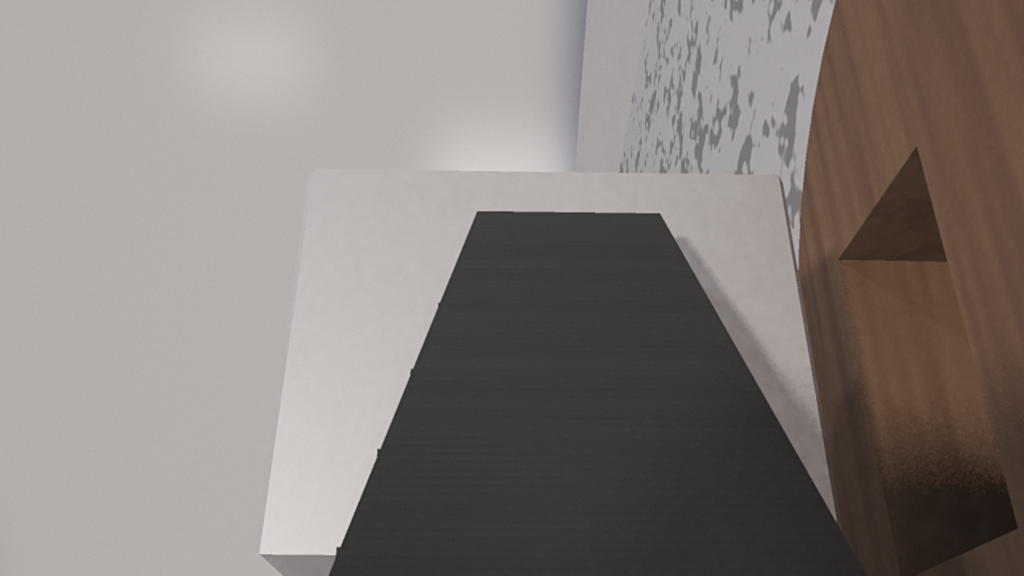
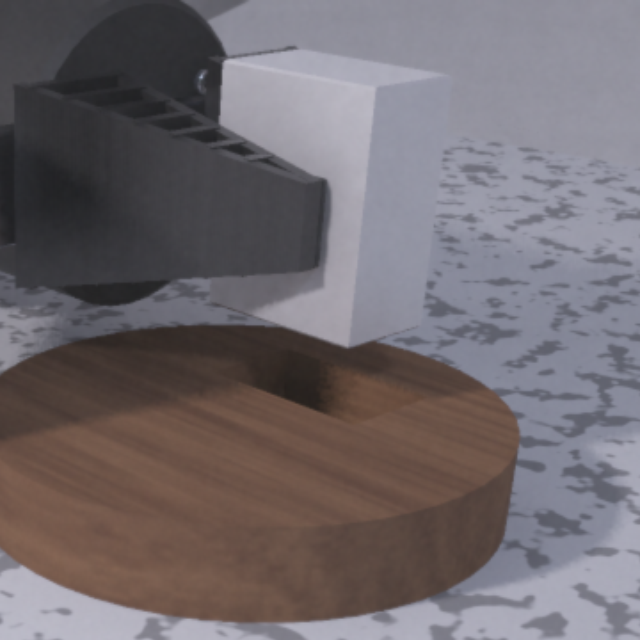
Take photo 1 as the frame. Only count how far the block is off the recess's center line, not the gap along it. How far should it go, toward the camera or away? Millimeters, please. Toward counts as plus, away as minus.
-1.1 mm

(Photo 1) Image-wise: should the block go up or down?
Up
